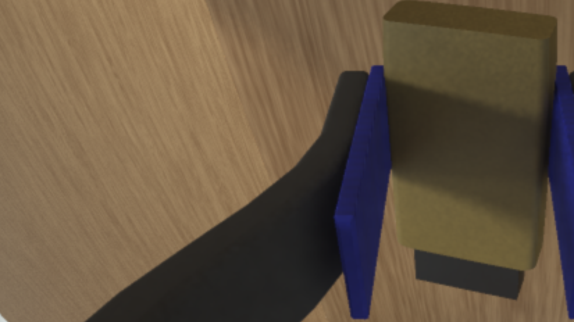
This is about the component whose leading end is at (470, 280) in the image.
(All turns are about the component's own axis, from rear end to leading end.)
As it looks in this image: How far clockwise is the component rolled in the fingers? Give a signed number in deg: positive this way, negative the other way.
+16.4
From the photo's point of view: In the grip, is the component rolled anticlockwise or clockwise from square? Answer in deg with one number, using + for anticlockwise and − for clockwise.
-16.4
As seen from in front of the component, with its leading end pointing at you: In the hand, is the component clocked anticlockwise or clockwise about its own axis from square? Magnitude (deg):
16.4° anticlockwise
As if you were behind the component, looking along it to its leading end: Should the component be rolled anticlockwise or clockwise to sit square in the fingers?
Anticlockwise
